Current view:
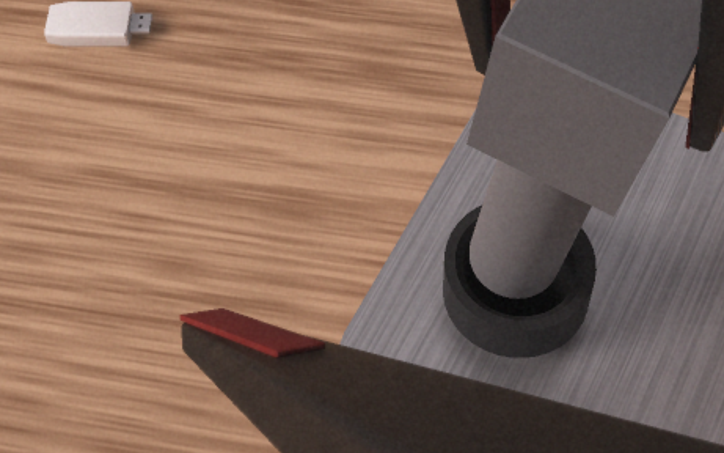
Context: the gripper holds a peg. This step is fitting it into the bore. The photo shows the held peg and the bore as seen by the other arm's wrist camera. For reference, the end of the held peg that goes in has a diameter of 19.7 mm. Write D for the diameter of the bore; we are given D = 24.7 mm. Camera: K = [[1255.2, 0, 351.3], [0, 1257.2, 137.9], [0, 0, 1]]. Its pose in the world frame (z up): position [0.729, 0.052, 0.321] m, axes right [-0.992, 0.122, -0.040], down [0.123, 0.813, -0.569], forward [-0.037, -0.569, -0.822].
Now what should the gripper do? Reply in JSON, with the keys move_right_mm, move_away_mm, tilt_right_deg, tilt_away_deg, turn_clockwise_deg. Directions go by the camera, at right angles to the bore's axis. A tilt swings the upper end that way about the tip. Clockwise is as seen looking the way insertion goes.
{"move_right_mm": 1.5, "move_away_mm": 1.0, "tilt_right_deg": -6, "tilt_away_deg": 7, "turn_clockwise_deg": 0}
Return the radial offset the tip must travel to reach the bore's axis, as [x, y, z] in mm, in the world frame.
[-1.7, -0.5, 0.0]
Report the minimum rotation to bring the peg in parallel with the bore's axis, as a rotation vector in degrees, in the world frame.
[8, 4, 0]
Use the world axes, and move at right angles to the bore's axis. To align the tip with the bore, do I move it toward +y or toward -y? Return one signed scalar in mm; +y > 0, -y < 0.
-0.5
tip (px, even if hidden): x=513, y=257
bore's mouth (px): x=519, y=261
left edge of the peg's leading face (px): x=474, y=249
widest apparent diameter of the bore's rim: 114 px
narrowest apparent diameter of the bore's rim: 98 px
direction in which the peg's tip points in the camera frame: [-0.04, 0.45, 0.89]
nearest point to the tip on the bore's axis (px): x=520, y=254
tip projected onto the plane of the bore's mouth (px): x=512, y=264
